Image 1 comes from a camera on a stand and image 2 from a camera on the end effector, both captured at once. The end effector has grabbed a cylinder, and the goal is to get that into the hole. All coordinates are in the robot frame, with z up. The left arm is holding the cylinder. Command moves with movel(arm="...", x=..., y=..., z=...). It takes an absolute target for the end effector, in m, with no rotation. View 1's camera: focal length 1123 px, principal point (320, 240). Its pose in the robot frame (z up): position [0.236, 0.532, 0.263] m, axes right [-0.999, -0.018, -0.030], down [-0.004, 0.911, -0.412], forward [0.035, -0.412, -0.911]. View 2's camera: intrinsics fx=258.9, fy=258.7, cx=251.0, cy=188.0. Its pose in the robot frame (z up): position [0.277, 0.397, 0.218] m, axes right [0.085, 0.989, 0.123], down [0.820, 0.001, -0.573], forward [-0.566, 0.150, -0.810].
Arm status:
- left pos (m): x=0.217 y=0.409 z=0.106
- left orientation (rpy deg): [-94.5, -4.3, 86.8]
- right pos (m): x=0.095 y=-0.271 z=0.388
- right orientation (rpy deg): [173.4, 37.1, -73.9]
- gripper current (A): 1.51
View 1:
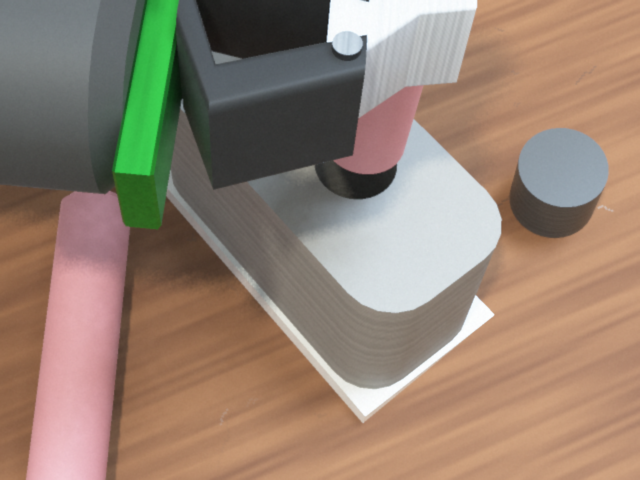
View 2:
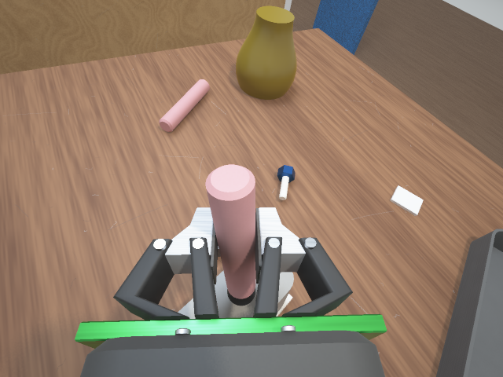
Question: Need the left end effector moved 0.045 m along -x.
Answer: movel(arm="left", x=0.172, y=0.409, z=0.106)
